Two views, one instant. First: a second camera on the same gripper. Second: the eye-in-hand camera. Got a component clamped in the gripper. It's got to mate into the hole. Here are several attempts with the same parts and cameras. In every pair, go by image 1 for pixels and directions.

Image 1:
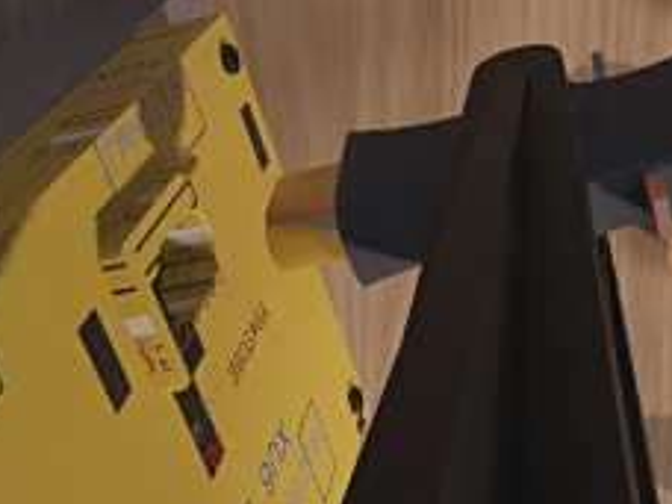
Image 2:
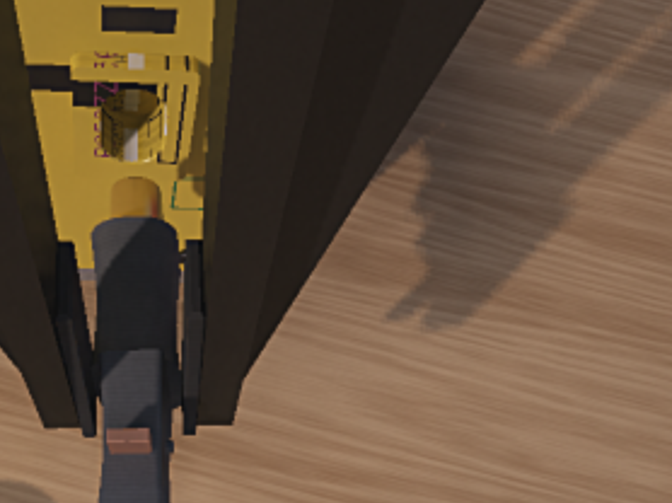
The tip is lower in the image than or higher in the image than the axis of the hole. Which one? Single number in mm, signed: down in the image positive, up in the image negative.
-2.4
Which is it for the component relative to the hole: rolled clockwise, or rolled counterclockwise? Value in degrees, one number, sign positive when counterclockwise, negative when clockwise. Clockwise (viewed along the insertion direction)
+8
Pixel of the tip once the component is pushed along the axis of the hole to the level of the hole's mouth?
[198, 241]
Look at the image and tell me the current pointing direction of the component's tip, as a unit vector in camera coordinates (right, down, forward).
[-0.97, 0.22, 0.07]

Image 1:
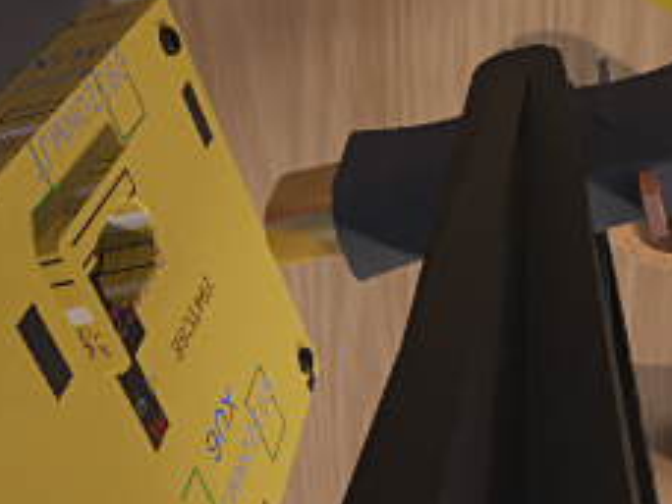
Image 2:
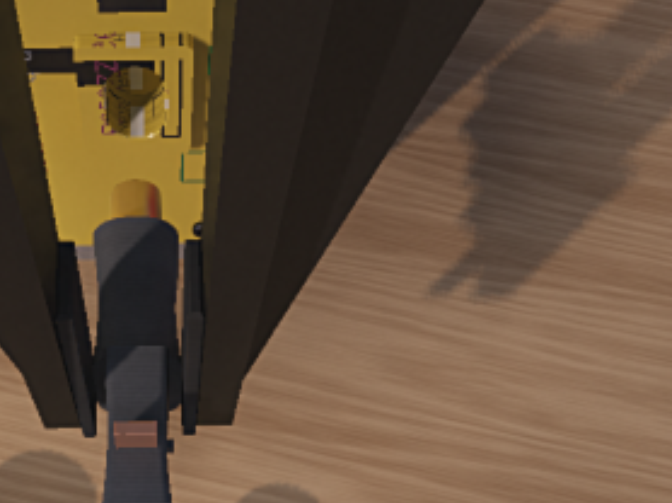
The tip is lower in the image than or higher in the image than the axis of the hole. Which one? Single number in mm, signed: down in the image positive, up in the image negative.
0.0
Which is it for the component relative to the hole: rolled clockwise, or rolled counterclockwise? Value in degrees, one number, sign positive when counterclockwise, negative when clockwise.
0
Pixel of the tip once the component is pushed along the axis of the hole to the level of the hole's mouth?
[128, 251]
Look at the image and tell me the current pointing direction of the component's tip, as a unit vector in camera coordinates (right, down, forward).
[-0.97, 0.21, 0.11]

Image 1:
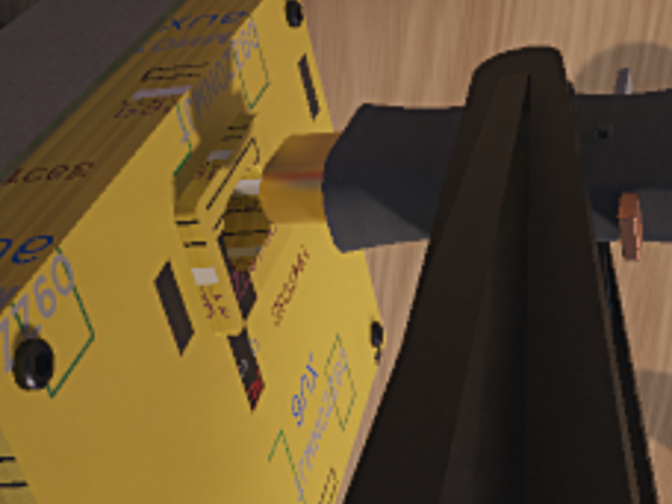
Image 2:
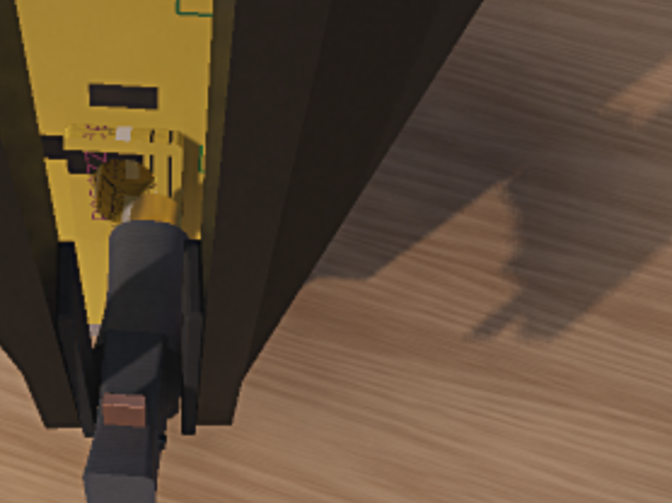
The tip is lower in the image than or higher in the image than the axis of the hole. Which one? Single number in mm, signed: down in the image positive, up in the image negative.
-4.3
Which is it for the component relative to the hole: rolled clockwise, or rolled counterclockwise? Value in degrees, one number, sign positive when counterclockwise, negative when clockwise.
0
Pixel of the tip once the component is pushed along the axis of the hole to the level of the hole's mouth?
[236, 182]
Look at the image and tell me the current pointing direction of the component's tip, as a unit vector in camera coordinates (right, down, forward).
[-0.98, 0.05, 0.19]

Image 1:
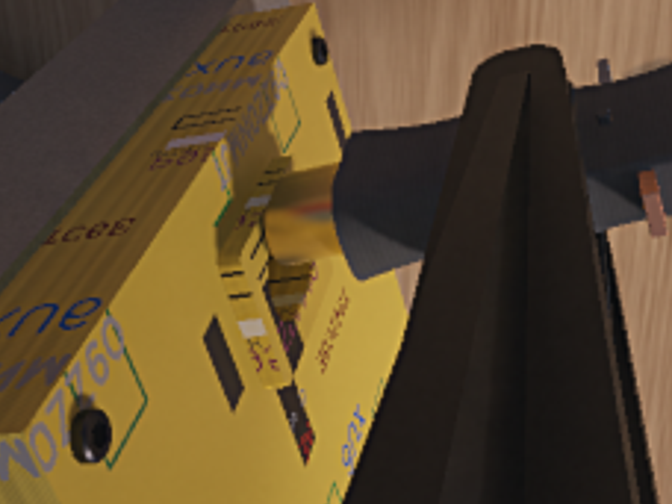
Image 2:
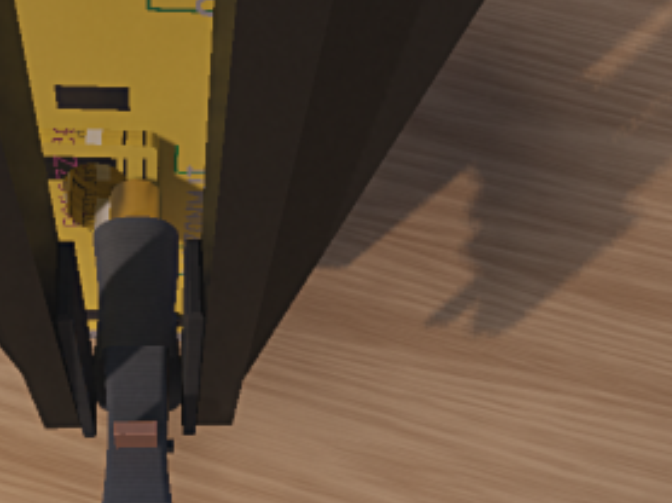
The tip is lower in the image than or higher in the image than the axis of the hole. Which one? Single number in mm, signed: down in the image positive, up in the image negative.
-5.3
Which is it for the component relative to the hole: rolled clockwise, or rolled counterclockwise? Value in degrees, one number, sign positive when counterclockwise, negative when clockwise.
+1
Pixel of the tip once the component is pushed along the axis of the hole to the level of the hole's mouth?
[278, 219]
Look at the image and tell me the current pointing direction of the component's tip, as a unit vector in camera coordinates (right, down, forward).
[-0.97, 0.21, 0.11]

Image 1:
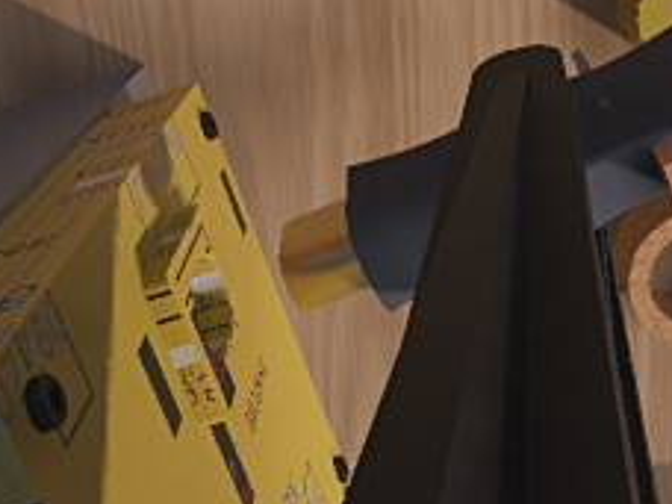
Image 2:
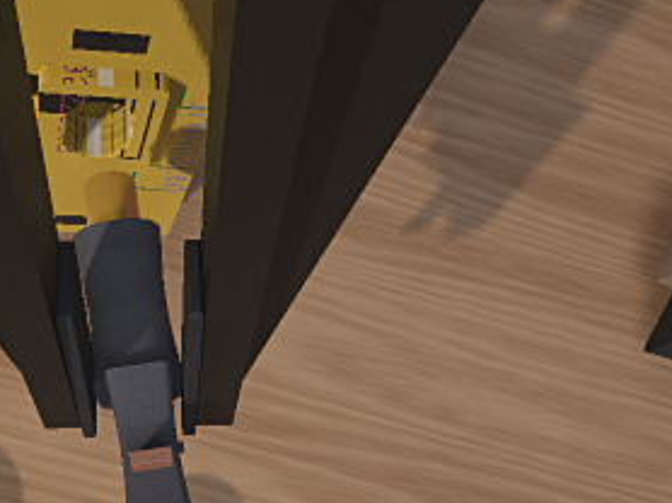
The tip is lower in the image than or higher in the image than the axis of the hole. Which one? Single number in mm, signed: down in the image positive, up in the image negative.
-1.0
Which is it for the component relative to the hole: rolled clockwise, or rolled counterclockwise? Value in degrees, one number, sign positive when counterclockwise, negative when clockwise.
+9
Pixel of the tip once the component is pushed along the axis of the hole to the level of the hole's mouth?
[207, 295]
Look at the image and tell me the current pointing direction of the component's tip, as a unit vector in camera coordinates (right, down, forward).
[-0.92, 0.39, 0.02]

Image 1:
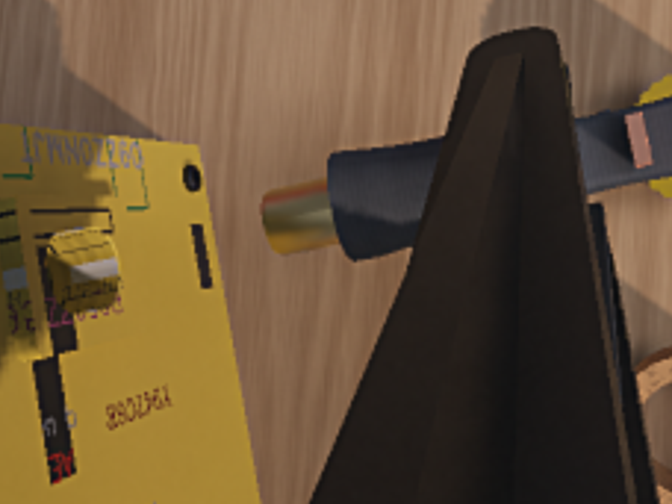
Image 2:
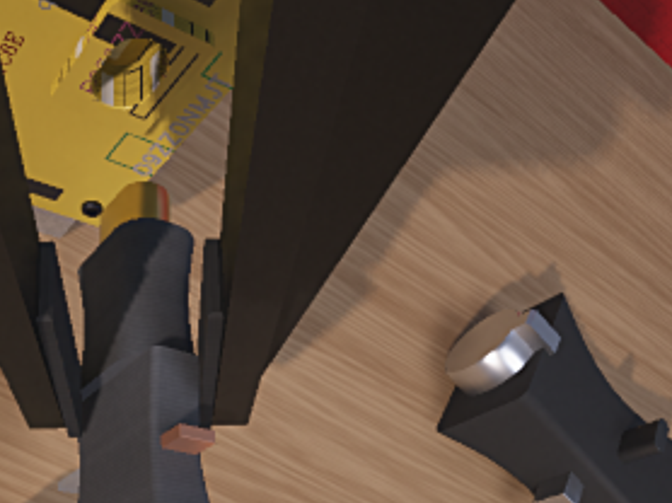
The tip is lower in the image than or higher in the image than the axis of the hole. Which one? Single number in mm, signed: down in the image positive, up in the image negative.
-0.7
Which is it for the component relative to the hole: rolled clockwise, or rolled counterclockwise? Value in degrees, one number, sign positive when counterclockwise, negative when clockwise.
0
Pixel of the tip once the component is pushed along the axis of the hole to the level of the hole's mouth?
[85, 263]
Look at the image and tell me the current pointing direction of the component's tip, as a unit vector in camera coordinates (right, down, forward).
[-0.97, 0.21, 0.11]
